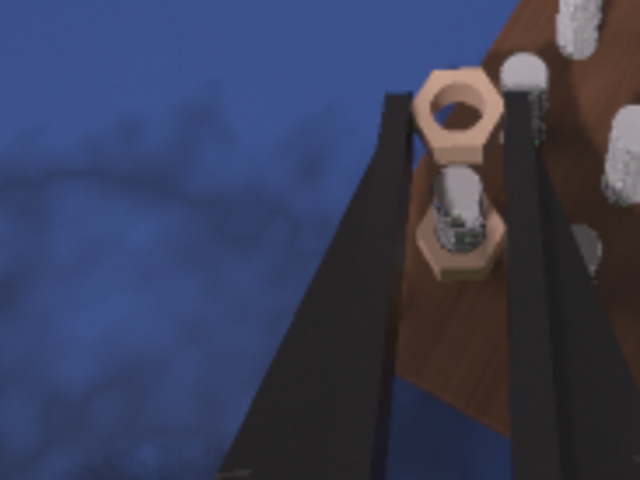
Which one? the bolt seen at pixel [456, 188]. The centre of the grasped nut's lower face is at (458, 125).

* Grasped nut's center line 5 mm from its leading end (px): (457, 107)
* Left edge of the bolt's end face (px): (431, 191)
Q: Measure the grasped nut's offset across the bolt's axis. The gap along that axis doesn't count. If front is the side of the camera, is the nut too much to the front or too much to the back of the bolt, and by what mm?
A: Too much to the back, 8 mm.
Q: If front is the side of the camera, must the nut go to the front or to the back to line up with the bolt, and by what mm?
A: To the front, 8 mm.
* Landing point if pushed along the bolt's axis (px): (458, 126)
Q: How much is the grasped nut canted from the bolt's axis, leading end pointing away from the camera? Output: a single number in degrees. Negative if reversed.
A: 1
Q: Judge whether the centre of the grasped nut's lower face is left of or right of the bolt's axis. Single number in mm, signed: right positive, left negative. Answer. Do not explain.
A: 1
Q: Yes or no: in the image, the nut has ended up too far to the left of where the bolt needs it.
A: No
